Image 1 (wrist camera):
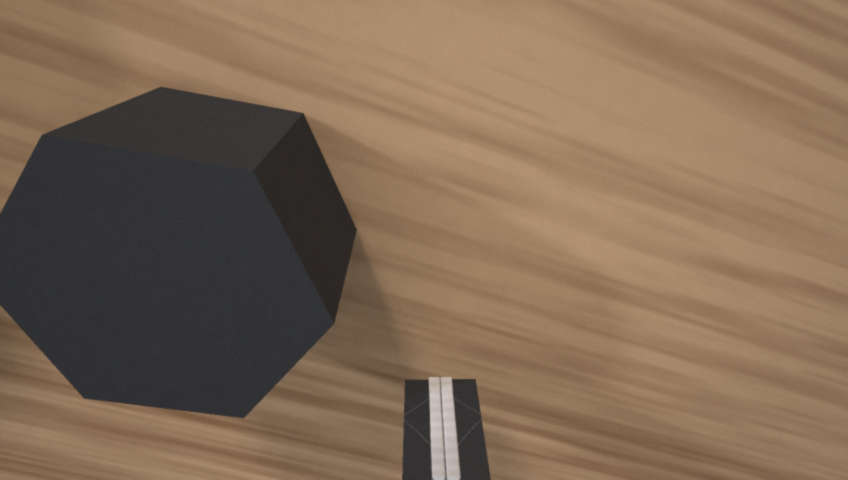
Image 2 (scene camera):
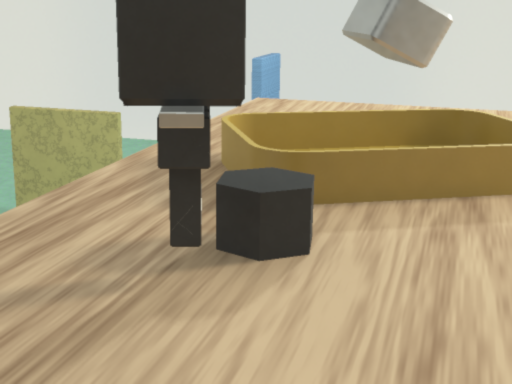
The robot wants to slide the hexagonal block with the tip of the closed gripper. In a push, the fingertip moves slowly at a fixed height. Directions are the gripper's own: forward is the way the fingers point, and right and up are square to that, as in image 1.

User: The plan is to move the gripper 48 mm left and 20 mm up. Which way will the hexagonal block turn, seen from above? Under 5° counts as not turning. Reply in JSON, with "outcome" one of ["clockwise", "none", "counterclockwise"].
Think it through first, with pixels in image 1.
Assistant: The push goes from (439, 398) to (209, 329).
In image 1, it goes mostly left.
The center of mass is at (200, 246).
The push's line passes below the center of mass.
Pushing left, below the center of mass, turns it clockwise.
Answer: {"outcome": "clockwise"}

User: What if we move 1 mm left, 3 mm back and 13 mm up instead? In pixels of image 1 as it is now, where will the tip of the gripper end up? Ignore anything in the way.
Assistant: (438, 364)
